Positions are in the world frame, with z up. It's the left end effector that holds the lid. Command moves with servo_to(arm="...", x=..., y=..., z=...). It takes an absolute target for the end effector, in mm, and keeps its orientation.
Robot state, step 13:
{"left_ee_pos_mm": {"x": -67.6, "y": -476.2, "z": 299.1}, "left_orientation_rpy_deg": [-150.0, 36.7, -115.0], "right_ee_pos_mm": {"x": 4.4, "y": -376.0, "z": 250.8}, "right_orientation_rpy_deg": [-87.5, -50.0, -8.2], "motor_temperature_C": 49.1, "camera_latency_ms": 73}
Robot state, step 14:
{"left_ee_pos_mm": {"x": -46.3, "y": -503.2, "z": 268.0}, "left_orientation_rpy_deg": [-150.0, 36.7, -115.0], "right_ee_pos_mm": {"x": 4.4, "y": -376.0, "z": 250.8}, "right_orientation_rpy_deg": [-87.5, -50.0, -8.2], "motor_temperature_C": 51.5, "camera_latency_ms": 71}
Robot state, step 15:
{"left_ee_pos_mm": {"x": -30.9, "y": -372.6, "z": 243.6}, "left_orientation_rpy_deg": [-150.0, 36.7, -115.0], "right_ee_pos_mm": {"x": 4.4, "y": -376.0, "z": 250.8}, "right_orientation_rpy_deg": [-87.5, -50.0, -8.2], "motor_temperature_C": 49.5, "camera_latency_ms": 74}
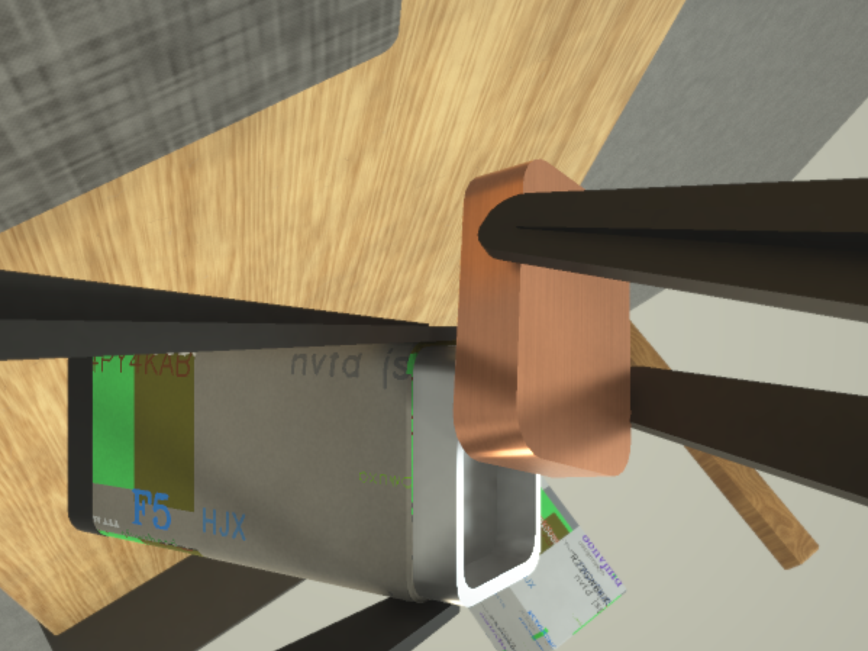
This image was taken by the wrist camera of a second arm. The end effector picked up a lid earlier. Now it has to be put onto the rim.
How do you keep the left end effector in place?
servo_to(arm="left", x=-30.9, y=-372.6, z=243.6)
